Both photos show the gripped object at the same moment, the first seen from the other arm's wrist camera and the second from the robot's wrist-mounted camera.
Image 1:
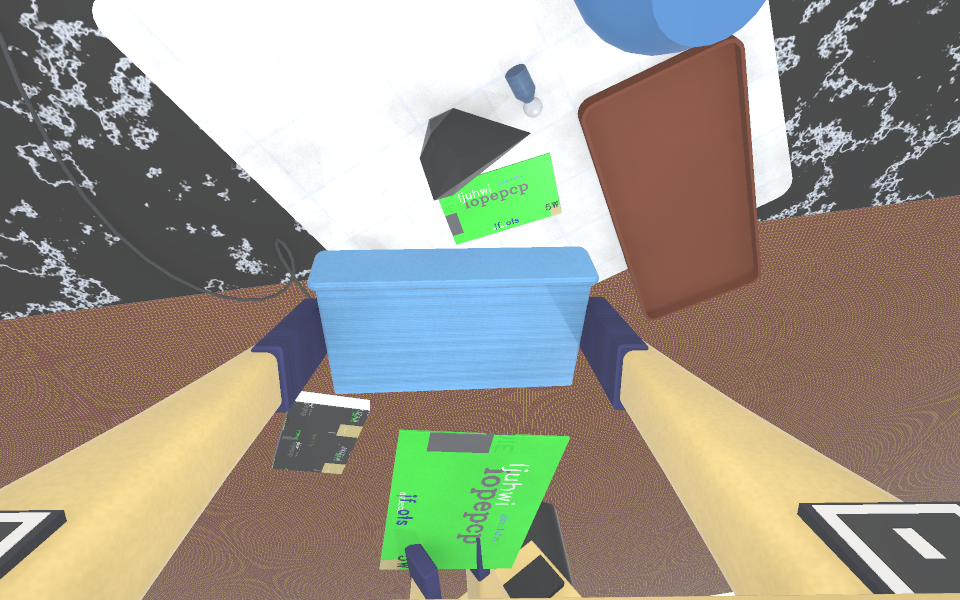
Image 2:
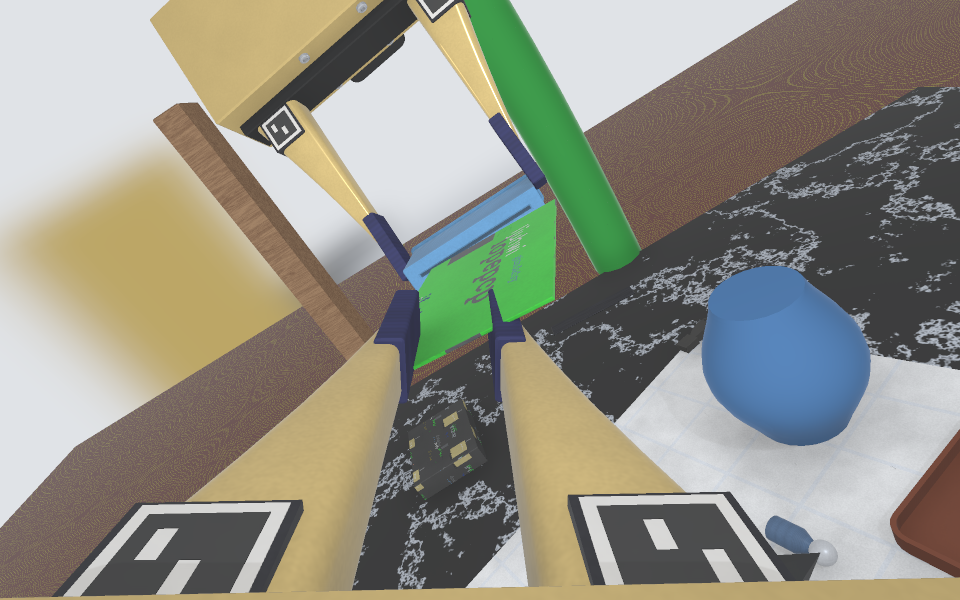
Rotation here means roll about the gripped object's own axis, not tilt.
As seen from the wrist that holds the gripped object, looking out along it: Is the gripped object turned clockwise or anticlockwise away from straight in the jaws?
Anticlockwise
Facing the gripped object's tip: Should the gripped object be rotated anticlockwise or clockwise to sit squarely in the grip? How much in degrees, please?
Anticlockwise, 32.3°
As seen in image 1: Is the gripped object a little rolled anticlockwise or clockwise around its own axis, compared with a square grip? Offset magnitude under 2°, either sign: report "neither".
Clockwise
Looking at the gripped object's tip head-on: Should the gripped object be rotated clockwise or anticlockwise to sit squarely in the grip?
Anticlockwise
